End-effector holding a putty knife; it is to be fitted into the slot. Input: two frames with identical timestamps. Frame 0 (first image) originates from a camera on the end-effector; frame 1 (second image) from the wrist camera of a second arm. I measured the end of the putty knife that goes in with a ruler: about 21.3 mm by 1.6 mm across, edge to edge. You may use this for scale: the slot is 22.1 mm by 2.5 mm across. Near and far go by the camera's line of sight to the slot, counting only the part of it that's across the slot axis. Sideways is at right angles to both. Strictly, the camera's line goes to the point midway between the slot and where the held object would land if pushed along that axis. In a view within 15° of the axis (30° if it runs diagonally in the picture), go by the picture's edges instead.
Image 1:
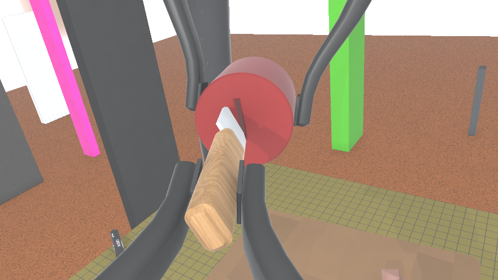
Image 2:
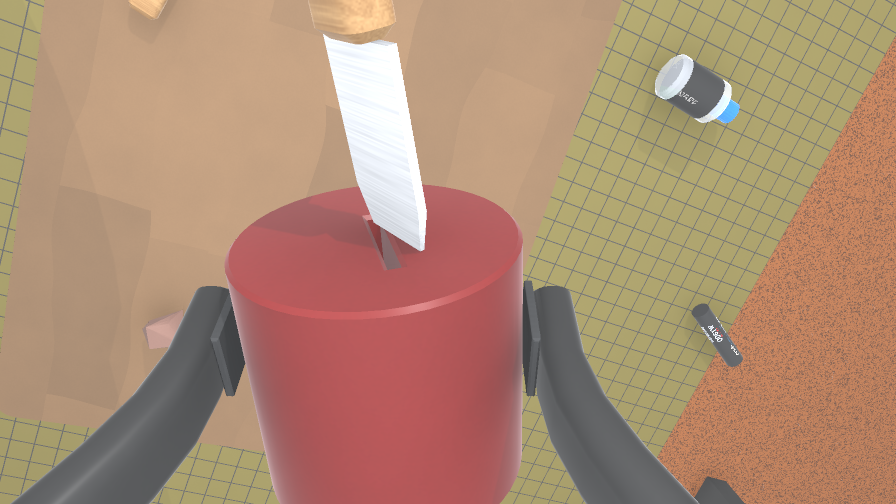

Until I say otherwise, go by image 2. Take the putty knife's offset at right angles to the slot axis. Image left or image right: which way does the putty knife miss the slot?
Image right
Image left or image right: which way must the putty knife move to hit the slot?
Image left
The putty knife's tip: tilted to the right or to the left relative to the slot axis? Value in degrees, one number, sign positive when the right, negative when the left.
6
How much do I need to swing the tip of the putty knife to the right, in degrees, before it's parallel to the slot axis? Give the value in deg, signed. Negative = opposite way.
-6
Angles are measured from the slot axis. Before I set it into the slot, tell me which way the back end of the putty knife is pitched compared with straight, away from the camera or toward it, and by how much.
Toward the camera by 2°
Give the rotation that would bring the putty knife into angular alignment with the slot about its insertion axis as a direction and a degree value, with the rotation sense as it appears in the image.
clockwise 20 deg
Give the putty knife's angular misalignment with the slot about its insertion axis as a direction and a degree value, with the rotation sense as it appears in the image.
anticlockwise 20 deg
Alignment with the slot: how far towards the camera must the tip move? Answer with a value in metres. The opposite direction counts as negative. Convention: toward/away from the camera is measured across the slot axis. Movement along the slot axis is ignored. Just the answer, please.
0.0005
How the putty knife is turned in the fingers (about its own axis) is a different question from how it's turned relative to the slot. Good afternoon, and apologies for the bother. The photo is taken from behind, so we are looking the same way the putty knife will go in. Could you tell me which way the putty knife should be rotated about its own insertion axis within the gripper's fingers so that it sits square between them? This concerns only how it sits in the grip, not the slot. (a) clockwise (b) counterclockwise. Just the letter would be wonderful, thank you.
a
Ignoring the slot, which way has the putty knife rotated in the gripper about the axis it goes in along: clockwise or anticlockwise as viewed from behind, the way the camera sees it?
anticlockwise
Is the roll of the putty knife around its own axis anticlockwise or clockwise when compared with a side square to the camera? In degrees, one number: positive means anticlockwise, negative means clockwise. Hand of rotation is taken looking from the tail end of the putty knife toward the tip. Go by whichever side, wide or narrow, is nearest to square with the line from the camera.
26
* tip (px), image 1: x=235, y=120
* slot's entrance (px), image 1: x=240, y=119
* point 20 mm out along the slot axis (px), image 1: x=234, y=132
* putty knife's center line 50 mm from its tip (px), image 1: x=226, y=154
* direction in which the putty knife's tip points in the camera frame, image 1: [0.03, -0.33, 0.94]
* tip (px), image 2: x=397, y=235
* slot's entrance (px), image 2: x=383, y=239
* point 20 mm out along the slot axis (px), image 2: x=372, y=131
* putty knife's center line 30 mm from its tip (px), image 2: x=364, y=71
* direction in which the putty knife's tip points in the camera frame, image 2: [0.14, 0.86, 0.49]
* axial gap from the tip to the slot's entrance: 0.0003 m
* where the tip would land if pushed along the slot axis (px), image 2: x=397, y=236
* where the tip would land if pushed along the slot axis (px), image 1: x=235, y=120
